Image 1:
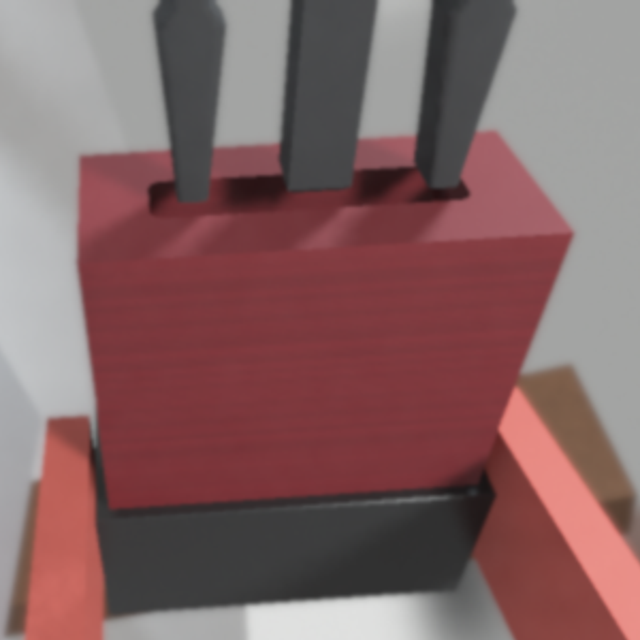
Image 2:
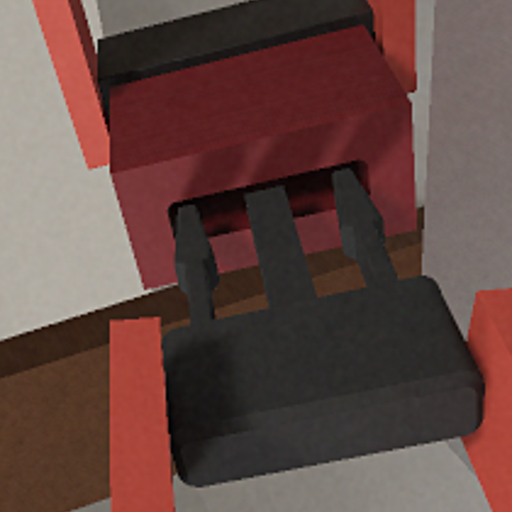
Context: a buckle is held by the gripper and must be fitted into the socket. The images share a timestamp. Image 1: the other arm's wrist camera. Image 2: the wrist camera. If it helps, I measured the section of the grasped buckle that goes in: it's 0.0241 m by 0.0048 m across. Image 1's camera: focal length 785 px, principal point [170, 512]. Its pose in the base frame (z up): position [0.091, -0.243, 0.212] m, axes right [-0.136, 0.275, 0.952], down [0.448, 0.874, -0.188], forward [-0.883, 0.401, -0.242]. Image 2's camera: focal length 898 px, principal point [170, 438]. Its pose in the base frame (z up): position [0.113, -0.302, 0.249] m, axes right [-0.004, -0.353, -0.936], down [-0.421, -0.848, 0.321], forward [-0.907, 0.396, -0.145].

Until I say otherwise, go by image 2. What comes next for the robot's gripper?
It's lined up and straight, so guide it straight in.
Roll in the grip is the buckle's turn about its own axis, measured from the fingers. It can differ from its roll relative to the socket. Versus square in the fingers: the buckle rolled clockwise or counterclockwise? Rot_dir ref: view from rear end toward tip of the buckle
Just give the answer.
counterclockwise
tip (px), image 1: [313, 179]
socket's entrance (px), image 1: [306, 190]
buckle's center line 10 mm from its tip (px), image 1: [328, 38]
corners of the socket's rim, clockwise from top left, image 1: [146, 182], [452, 163], [475, 199], [149, 219]
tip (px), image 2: [266, 205]
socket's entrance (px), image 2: [268, 202]
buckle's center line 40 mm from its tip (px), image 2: [322, 418]
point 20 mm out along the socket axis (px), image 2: [292, 291]
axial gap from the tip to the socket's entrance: 0.001 m
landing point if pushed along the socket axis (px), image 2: [265, 201]
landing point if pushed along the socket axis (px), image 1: [311, 192]
